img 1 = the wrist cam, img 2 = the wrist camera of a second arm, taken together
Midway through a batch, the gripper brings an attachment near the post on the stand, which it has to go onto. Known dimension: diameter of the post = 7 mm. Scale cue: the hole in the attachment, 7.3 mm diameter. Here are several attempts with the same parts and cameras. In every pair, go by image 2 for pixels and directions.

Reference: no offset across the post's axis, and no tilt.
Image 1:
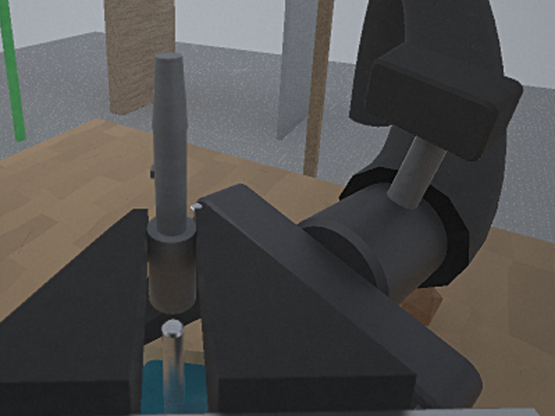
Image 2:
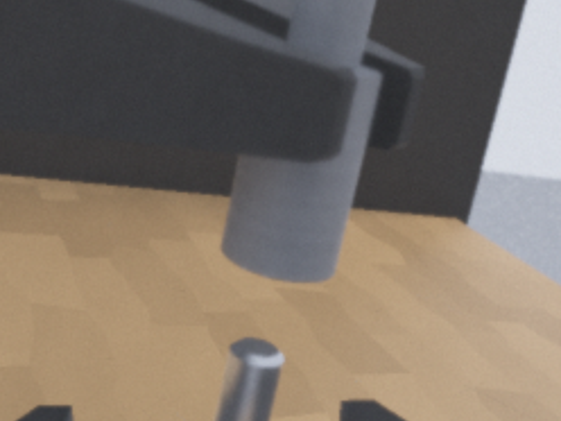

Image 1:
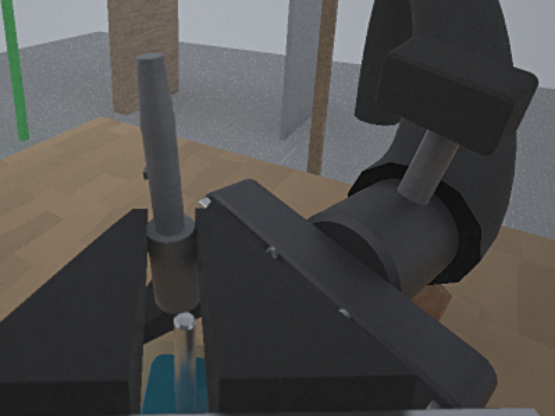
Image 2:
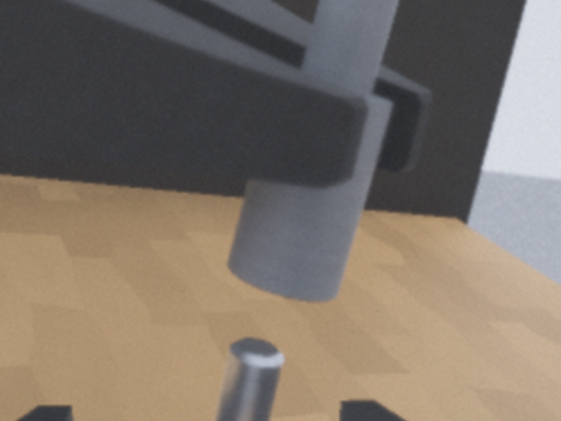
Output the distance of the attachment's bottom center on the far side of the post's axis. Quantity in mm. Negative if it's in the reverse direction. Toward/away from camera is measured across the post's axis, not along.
+1.7
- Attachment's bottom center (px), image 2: (281, 280)
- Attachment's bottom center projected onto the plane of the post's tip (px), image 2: (267, 343)
